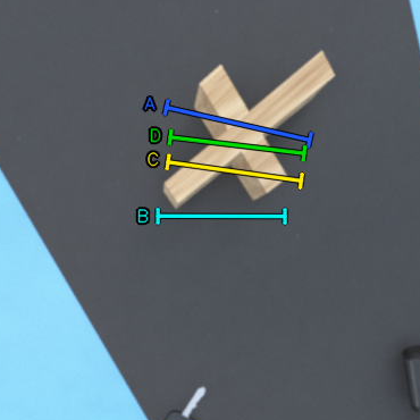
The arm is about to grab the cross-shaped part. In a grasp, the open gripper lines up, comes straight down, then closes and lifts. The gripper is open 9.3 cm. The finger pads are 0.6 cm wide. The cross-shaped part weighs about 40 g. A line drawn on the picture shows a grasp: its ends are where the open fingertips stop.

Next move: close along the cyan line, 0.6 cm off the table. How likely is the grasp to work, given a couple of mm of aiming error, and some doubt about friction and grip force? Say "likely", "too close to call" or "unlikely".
unlikely
